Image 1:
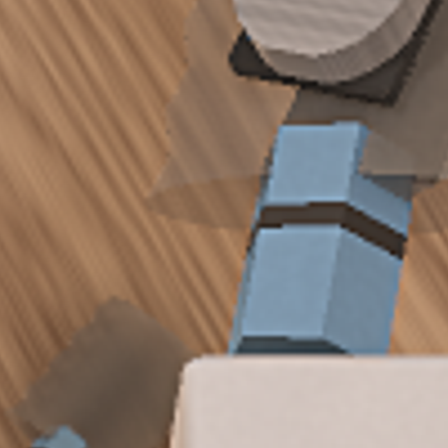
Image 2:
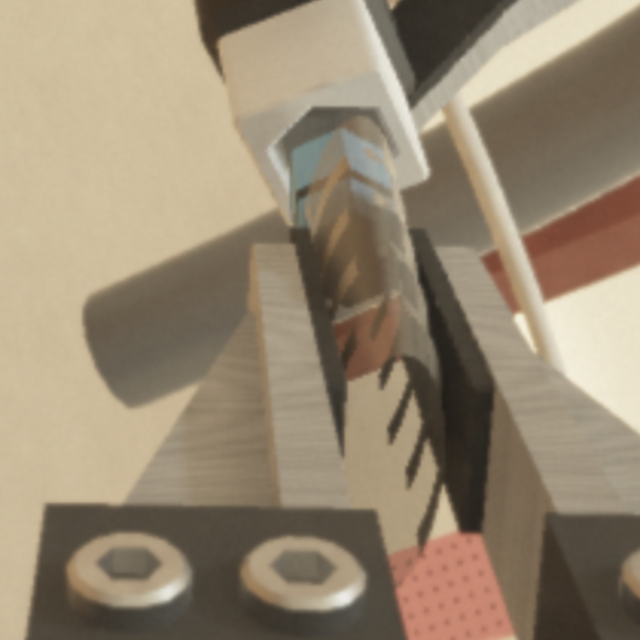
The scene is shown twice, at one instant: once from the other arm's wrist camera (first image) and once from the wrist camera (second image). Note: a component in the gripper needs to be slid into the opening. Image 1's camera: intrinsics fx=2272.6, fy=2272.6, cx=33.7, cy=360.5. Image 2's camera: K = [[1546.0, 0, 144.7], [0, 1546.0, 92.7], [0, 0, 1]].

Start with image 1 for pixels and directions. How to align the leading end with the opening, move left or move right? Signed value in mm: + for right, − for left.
0.5
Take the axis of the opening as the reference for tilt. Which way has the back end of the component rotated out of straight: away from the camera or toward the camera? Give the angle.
Away from the camera, 3°
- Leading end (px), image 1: (303, 366)
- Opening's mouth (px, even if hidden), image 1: (314, 398)
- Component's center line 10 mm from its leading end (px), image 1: (331, 210)
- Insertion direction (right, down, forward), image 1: [0.00, 0.94, -0.35]
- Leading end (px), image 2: (337, 171)
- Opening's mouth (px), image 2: (333, 151)
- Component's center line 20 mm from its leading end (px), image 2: (360, 312)
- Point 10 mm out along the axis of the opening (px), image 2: (354, 231)
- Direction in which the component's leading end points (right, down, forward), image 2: [0.02, -0.50, 0.87]
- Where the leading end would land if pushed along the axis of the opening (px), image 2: (333, 156)
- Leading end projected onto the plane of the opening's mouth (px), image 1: (305, 399)
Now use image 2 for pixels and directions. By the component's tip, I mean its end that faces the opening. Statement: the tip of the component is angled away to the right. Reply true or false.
true
